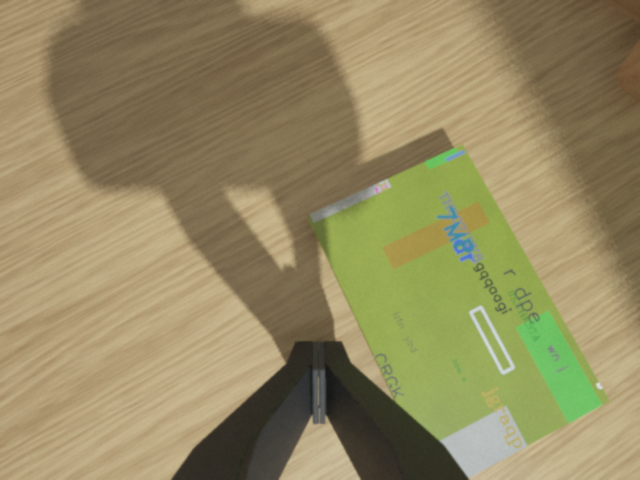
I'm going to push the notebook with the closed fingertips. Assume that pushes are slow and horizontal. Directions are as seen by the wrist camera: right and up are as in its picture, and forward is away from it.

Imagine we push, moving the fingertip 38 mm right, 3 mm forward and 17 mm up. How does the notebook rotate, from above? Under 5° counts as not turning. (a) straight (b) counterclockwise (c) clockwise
a

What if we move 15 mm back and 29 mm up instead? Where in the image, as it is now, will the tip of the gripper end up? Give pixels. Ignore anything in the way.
(318, 308)

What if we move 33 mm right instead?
(391, 364)
